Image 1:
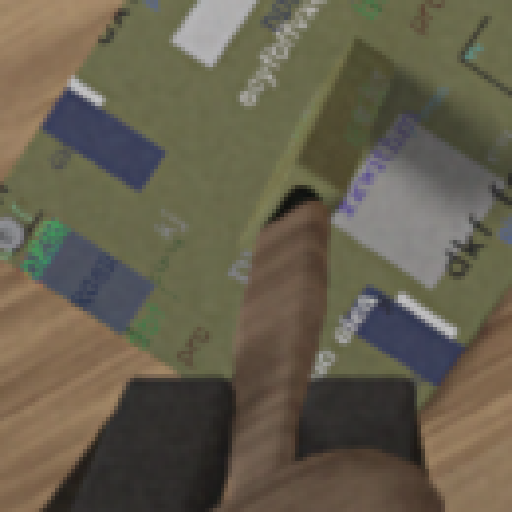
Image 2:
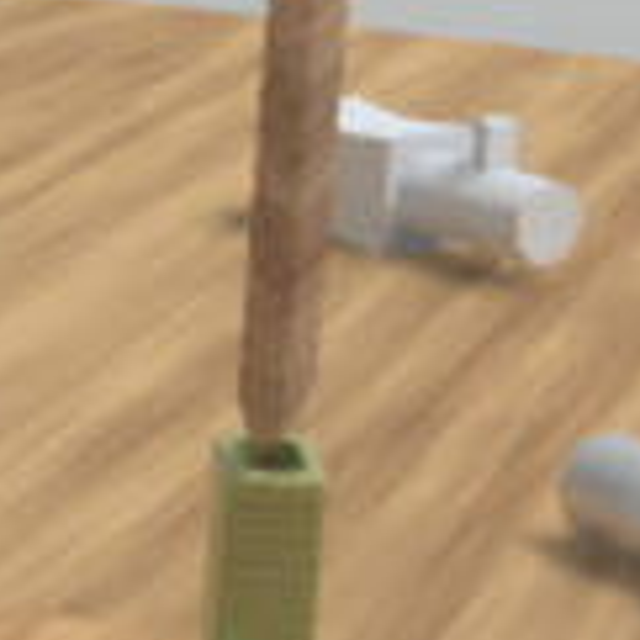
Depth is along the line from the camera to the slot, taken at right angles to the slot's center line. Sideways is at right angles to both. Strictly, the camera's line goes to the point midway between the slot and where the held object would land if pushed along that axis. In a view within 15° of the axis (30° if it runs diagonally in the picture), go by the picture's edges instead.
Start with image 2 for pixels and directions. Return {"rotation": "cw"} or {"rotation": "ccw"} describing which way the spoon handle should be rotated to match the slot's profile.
{"rotation": "ccw"}

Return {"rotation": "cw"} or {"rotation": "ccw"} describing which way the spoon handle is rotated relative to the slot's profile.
{"rotation": "cw"}

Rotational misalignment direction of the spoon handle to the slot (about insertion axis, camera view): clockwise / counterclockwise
clockwise

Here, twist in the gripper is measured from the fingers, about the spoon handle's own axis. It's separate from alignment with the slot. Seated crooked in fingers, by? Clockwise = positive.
-29°

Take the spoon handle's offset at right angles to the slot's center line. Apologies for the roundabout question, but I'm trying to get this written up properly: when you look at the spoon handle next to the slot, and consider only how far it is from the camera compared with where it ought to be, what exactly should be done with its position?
Move it farther from the camera

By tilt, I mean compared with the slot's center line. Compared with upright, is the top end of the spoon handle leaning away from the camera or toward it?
toward
